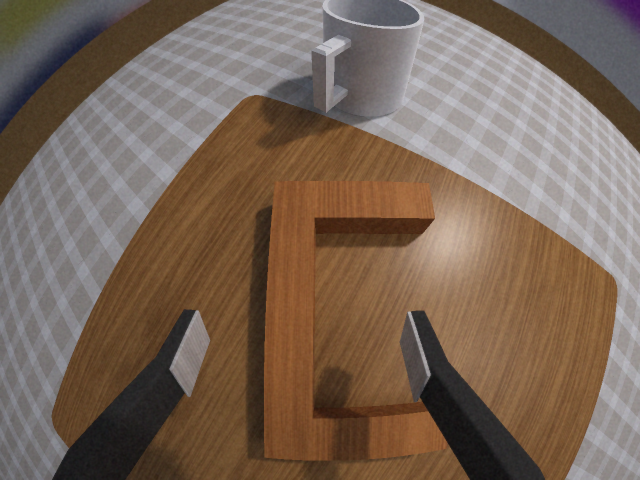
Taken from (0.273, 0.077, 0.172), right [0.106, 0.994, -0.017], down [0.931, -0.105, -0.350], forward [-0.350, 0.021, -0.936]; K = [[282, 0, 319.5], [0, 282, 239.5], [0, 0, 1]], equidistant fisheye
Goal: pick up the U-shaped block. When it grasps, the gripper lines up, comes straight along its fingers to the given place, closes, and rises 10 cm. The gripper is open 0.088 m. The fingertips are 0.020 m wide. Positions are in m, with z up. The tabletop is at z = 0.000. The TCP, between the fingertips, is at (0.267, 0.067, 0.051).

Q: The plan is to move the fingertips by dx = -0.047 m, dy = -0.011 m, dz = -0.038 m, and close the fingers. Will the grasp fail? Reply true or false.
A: false

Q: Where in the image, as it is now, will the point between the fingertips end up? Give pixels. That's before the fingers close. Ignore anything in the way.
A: (281, 255)

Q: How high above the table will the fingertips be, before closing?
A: 0.013 m

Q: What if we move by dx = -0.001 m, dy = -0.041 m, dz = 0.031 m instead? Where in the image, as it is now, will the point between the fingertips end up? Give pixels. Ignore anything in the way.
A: (178, 327)

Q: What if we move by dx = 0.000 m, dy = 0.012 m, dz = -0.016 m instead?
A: (329, 329)

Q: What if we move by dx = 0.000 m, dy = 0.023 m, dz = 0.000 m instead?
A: (353, 324)

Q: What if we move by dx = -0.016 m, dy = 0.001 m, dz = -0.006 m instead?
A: (301, 295)

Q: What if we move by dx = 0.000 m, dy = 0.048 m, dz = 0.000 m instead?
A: (411, 315)
